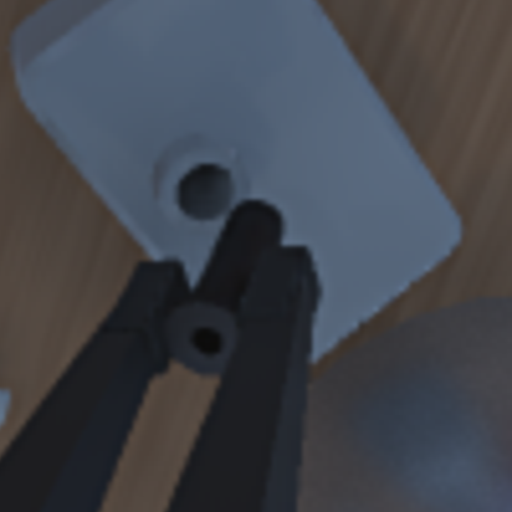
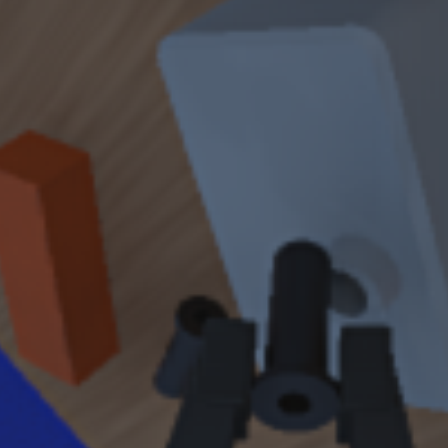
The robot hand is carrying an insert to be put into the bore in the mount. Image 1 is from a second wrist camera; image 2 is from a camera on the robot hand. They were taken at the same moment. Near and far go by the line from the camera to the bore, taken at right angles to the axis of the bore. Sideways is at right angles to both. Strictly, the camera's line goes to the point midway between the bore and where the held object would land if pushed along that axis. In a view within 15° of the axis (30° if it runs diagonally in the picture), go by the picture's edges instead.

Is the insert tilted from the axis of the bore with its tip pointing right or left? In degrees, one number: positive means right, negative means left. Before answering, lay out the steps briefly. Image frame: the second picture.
Tip at (302,262)
20 mm back along its center line: (296,357)
If it were straight, that would be at (222,339)
The difference has a component of 65.5 px right
At about 7.52 px/mm, that's 65.5 / 7.52 = 8.7 mm
Its tail end leans asin(8.7 / 20) = 26° that way, so its tip points left
So: -26
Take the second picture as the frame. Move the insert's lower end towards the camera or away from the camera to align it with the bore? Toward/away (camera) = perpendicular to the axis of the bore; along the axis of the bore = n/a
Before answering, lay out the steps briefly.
The second picture: tip at (302,262), bore at (342,293)
The first picture: tip at (256,224), bore at (205,192)
Let g be the gap along the axis, d the offset away from the second picture's camera, and s the offset to the right in the second picture
s ≈ -7.6 mm
In the second picture it looks 0.3 mm out along the axis: 0.75 g + 0.66 d + 0.02 s = 0.3
In the first picture it looks 7.9 mm out along the axis: 0.43 g - 0.66 d - 0.62 s = 7.9
Solving: g = 3.1 mm, d = -2.8 mm
So: Away
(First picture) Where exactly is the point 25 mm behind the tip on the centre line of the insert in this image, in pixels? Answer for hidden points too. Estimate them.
(213,325)
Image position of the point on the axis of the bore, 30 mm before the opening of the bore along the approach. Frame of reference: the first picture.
(264,281)
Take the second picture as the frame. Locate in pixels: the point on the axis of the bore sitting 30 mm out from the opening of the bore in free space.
(225,416)
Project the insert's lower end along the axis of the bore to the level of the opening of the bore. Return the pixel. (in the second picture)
(313,250)
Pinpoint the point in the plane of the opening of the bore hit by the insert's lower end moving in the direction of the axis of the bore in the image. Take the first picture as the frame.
(250,216)
